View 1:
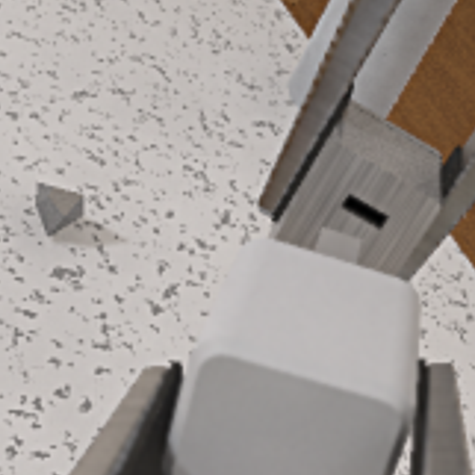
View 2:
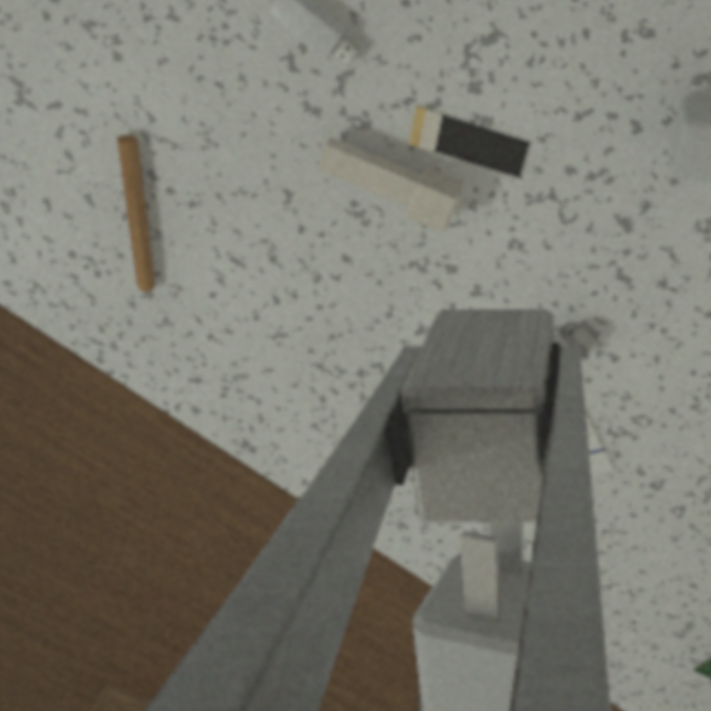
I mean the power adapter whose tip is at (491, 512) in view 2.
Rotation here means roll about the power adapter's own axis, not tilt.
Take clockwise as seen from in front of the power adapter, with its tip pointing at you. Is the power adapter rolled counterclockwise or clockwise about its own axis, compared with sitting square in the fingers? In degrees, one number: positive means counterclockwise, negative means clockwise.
+20
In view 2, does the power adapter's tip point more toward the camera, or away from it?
Toward
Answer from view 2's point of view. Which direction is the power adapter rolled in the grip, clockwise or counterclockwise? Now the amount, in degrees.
20° counterclockwise
